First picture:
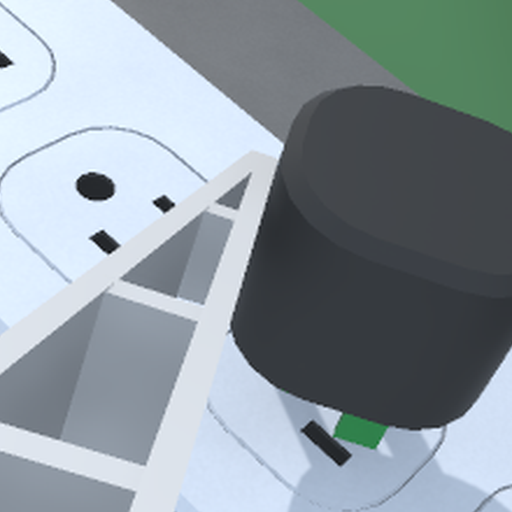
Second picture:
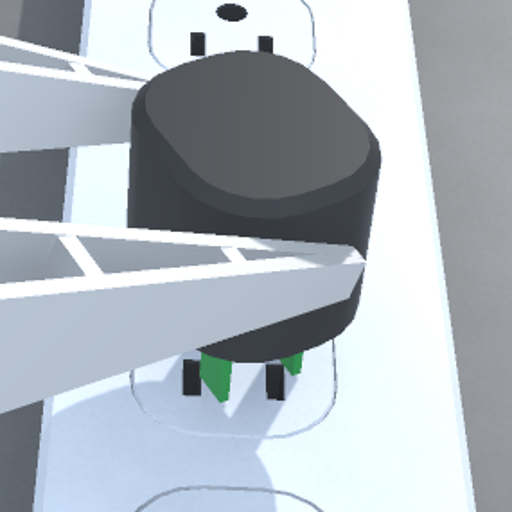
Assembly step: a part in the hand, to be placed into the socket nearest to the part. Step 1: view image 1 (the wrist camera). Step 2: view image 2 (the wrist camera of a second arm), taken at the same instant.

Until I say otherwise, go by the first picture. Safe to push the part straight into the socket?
No. Turn the part 30 degrees clockwise, as seen from its rear end. Then guide it straight in.
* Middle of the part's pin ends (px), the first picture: (327, 393)
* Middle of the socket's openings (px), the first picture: (327, 394)
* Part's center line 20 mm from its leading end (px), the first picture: (369, 308)
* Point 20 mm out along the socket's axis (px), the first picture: (370, 309)
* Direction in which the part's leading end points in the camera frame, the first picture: [-0.33, 0.68, 0.65]
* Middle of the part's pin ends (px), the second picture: (233, 354)
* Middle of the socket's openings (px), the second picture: (233, 355)
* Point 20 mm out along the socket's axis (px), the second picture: (243, 259)
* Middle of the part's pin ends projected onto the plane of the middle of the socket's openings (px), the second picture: (233, 355)
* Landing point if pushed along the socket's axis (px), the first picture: (327, 394)

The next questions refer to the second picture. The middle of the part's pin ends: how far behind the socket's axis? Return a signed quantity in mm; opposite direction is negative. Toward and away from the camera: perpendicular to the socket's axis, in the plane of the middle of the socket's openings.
0.1

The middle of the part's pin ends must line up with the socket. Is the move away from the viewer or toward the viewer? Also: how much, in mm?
0.1 mm toward
